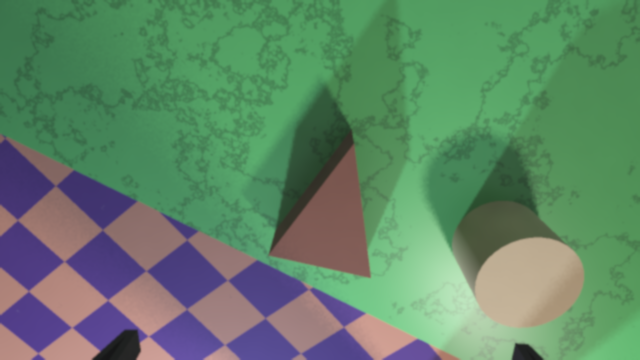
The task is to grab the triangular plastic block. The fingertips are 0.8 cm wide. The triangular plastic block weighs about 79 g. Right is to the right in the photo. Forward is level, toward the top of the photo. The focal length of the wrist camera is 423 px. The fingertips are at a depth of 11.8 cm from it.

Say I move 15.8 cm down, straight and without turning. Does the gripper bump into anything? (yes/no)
no

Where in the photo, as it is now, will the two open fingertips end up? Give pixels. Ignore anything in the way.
(246, 163) and (412, 168)

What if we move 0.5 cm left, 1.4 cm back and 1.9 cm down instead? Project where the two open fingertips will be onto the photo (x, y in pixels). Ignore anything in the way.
(155, 332) and (469, 344)
